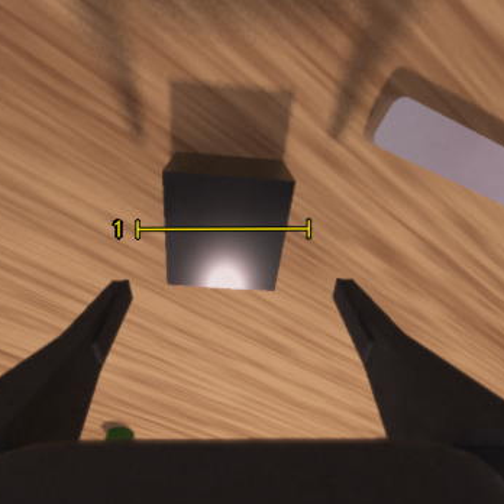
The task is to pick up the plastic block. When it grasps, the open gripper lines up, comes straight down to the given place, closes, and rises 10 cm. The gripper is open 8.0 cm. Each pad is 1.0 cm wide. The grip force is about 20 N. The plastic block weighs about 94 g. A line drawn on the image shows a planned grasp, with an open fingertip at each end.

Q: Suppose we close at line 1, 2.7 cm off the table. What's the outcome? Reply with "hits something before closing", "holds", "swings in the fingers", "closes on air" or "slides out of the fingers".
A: holds
